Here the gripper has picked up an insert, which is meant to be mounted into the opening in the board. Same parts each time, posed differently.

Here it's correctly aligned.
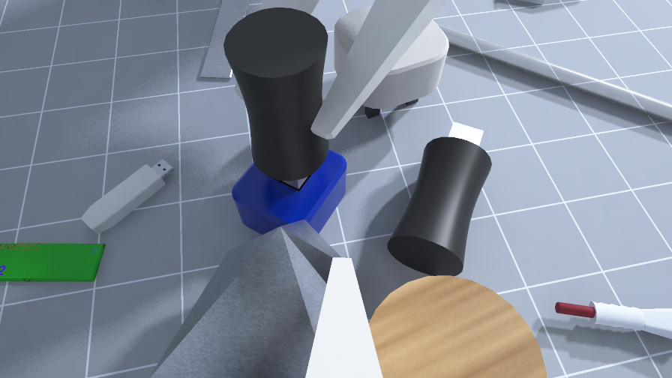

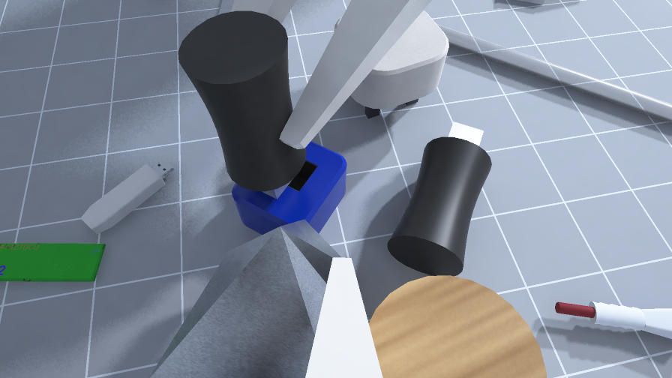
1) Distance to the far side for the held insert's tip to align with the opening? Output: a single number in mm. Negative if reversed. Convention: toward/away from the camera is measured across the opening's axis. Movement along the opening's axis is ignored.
5
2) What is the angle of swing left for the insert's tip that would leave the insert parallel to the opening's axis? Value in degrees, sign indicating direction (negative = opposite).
3
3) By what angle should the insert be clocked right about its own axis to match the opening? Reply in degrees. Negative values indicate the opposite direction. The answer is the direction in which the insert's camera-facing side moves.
1
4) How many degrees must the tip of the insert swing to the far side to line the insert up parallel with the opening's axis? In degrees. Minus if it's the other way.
1
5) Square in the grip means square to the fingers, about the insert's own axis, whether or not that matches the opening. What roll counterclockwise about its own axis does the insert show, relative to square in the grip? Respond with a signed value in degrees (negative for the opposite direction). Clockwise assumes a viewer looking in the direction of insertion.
0
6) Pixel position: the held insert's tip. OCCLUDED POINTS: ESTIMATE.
(273, 180)
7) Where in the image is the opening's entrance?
(293, 171)

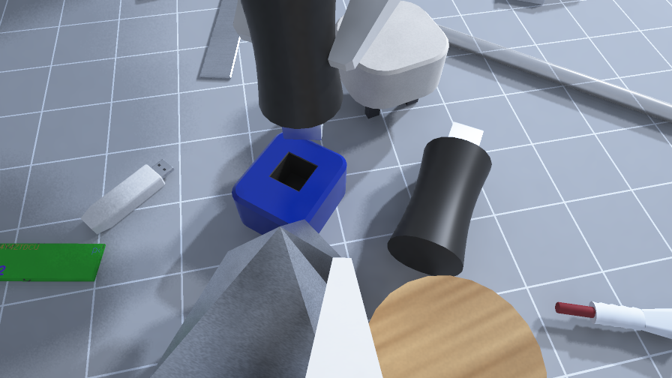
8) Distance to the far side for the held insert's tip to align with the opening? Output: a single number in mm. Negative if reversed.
-3
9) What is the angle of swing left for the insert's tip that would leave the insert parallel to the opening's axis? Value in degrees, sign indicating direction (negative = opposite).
1
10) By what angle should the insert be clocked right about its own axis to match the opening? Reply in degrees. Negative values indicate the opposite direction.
-27
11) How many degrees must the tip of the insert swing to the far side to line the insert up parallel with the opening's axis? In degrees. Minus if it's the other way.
2
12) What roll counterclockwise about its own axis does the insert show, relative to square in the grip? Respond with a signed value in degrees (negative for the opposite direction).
20
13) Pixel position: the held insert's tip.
(304, 126)
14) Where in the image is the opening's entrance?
(293, 171)

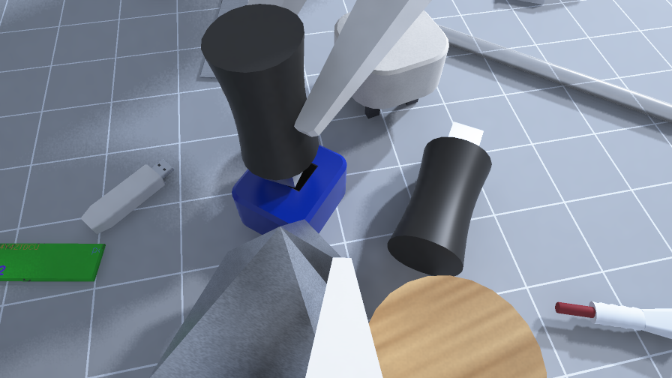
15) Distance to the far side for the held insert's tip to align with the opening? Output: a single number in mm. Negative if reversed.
0
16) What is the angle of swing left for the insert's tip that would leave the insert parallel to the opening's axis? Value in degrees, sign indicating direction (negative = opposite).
3
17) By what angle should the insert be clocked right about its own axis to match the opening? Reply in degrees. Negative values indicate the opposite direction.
-10
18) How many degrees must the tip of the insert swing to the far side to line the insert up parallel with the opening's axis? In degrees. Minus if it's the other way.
2
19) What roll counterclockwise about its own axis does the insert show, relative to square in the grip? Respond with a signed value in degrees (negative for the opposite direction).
12
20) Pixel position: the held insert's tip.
(286, 170)
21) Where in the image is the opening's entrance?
(293, 171)

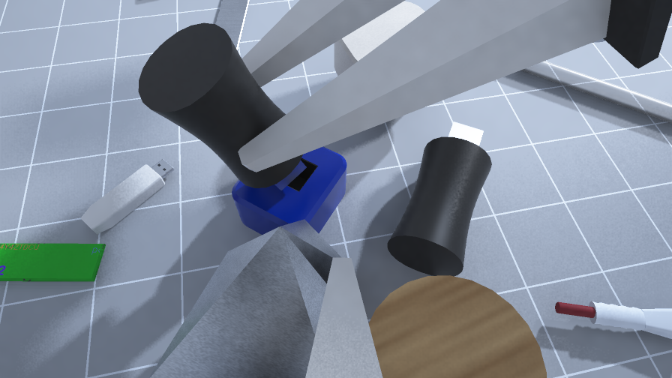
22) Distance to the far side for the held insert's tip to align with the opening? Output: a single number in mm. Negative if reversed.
1
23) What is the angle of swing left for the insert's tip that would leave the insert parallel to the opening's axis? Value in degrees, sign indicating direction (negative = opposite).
20
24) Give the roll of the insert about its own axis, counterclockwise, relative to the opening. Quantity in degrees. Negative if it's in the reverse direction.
-22
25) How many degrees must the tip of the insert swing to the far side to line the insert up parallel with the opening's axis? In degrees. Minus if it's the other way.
-4
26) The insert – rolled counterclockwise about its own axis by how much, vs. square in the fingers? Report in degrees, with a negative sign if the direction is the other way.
17
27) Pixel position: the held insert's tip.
(285, 169)
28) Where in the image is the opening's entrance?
(293, 171)

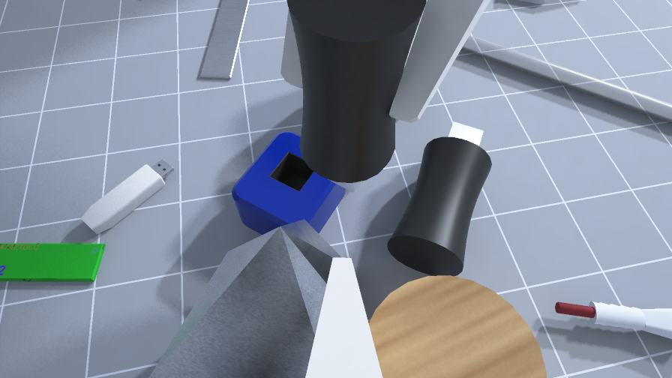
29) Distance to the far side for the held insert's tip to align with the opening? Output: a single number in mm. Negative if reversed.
19
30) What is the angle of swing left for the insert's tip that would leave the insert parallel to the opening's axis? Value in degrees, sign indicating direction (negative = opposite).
-1
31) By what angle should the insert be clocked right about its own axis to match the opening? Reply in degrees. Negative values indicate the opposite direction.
1
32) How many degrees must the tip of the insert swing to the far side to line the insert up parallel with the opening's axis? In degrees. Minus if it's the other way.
0
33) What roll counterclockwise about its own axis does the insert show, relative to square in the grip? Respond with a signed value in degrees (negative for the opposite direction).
-7
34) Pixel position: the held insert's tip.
(346, 170)
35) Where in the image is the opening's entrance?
(293, 171)

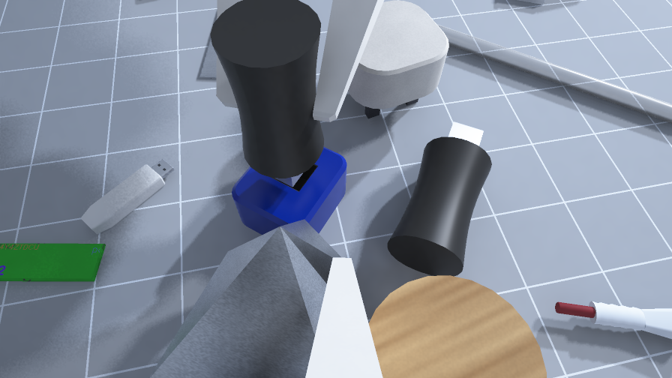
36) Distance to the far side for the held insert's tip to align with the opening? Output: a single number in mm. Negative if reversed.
3
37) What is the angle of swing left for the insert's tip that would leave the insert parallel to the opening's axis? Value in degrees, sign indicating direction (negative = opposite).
0
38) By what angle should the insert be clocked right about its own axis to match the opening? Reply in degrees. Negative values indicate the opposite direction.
-1
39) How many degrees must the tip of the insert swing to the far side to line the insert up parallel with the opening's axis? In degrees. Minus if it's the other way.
0
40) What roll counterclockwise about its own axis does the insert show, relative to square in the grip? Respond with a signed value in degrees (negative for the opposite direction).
-19
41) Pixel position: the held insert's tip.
(287, 168)
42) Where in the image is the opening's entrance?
(293, 171)

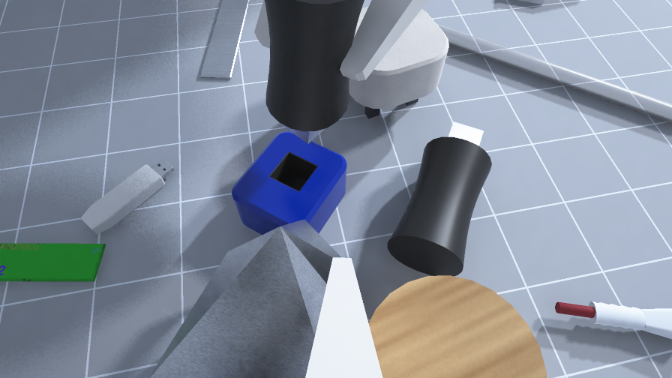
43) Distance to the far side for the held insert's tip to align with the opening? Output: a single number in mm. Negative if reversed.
-8
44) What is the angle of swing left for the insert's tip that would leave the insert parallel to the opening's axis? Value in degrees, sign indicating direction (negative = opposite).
-5
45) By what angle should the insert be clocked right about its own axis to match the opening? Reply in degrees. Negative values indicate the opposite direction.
9
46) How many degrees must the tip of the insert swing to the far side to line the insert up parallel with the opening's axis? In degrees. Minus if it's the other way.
-3
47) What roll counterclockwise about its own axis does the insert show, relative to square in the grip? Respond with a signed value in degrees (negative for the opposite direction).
-9
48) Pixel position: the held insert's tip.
(306, 124)
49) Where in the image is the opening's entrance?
(293, 171)
